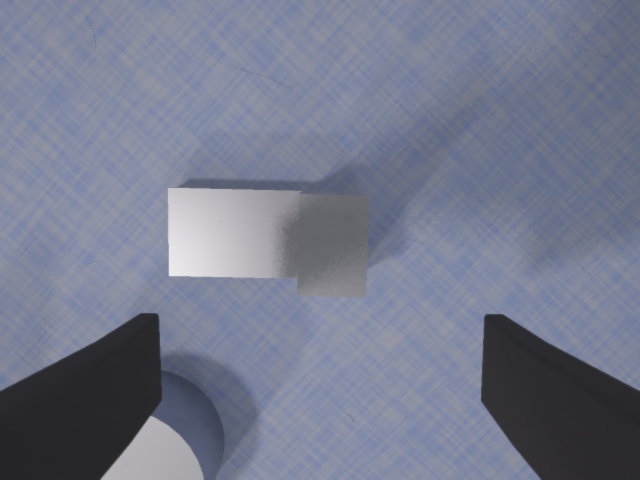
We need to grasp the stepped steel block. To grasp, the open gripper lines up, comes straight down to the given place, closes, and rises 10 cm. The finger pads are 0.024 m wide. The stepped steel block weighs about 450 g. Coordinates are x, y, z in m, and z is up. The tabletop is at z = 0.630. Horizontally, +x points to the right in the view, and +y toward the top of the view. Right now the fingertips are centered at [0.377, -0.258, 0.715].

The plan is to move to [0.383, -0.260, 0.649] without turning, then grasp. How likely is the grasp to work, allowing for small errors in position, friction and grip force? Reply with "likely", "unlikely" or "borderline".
borderline
